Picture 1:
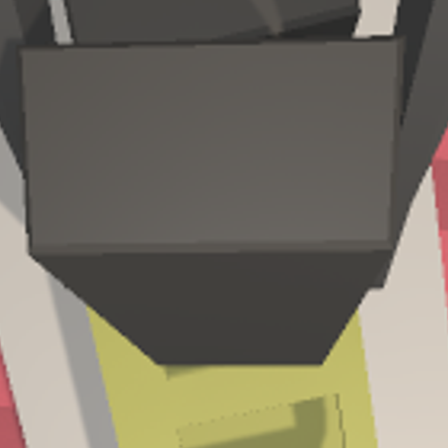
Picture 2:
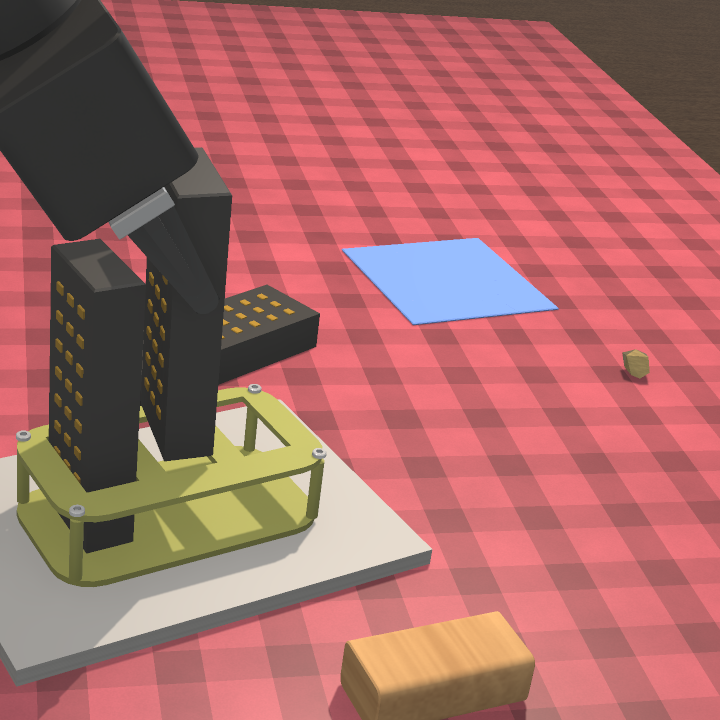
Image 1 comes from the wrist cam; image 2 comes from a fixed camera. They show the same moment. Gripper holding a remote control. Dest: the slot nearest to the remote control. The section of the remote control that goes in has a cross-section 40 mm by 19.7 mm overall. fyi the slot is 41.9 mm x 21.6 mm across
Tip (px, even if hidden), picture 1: (240, 323)
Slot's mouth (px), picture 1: (239, 316)
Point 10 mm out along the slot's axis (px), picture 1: (240, 310)
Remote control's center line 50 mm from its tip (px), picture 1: (232, 279)
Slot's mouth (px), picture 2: (169, 441)
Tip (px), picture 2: (176, 430)
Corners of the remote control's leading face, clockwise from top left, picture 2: (143, 406), (186, 402), (210, 456), (165, 461)
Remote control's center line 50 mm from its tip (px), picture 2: (182, 324)
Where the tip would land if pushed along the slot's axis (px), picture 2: (175, 440)
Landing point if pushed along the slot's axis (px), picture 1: (239, 326)
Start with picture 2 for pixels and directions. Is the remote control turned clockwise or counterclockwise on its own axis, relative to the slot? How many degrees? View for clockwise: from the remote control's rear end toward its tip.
Clockwise, 12°
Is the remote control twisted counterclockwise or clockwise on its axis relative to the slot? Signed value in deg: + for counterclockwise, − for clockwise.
-12
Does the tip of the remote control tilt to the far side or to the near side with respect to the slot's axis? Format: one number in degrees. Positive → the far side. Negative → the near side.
3
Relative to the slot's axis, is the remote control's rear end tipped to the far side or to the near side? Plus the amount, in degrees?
Near side, 3°
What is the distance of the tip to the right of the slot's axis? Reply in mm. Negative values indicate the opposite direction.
2.2
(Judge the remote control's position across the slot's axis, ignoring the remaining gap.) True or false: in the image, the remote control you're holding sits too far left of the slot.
False
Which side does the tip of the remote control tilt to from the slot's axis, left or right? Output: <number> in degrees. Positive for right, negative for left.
0
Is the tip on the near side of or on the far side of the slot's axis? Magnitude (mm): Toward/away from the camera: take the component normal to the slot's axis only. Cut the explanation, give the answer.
Far side, 0.7 mm
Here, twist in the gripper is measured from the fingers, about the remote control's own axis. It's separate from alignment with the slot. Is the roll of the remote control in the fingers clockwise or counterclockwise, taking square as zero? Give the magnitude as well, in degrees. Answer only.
0°
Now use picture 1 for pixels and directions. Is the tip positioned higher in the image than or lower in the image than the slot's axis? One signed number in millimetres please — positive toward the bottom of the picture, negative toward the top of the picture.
2.3
